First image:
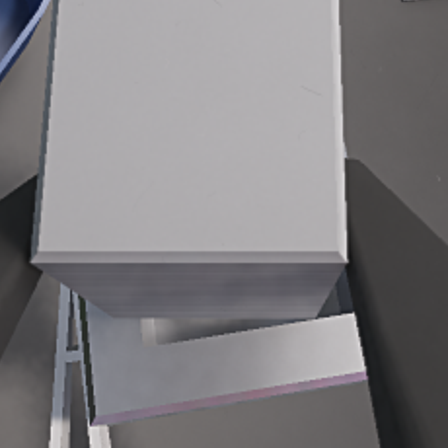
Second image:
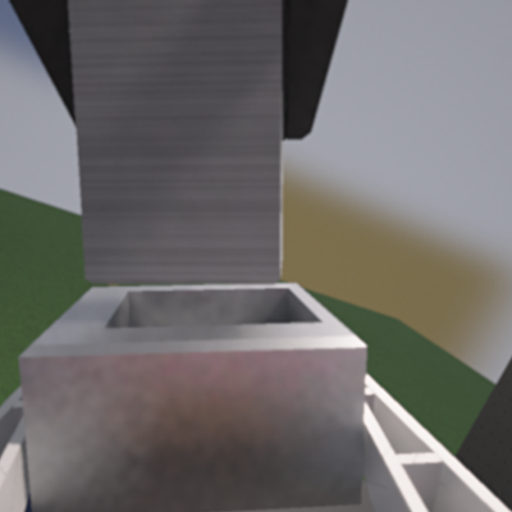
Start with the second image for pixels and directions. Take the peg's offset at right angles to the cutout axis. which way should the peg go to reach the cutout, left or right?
right
